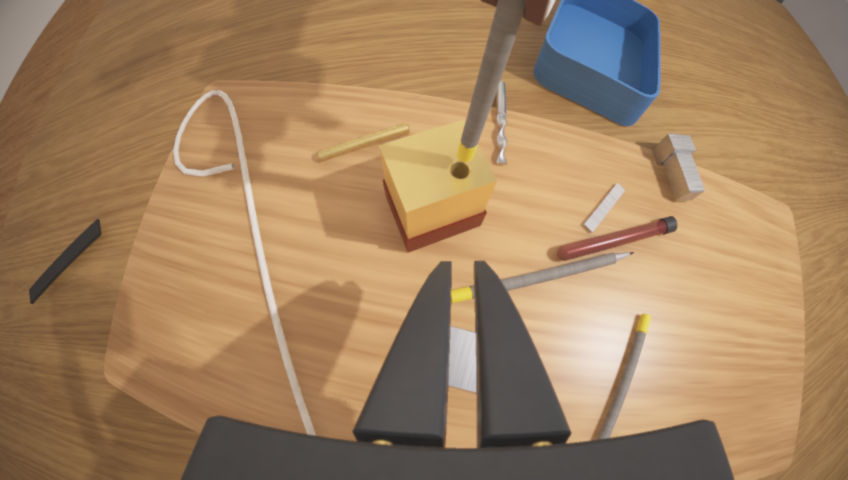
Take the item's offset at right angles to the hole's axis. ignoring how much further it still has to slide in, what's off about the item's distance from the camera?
it's too far

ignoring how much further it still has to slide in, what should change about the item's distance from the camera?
make it closer

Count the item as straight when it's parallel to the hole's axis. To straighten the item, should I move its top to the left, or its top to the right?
Top to the left

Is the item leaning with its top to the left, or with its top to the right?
Top to the right

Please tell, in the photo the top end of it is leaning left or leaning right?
right

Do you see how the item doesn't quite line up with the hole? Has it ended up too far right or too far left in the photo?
It's ended up too far right.
